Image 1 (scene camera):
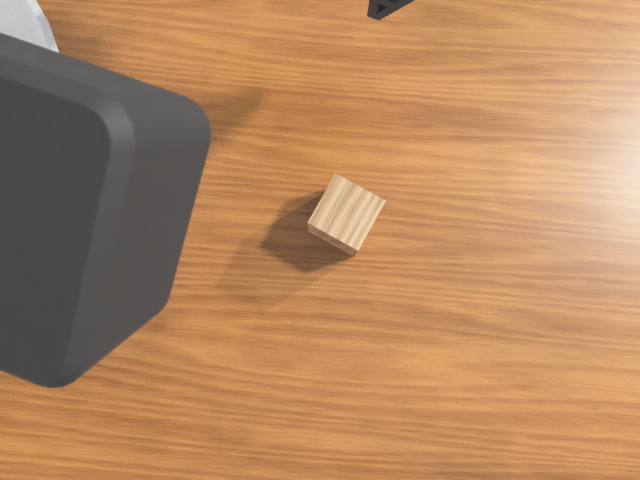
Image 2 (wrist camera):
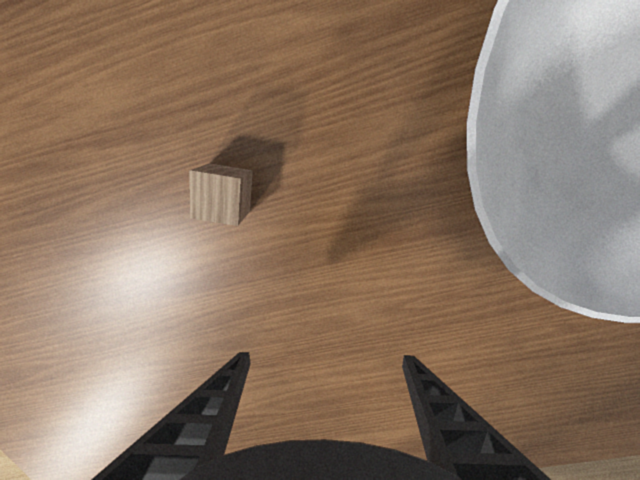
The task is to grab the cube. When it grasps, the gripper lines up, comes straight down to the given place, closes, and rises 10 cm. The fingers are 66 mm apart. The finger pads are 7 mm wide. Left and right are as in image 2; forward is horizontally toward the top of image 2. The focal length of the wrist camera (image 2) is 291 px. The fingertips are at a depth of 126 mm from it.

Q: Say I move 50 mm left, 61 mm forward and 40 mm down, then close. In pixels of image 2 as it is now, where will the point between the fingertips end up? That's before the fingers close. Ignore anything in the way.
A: [224, 198]

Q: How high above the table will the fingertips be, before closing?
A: 6 mm

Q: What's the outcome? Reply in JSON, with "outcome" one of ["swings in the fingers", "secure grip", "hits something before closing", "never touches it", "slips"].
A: {"outcome": "secure grip"}
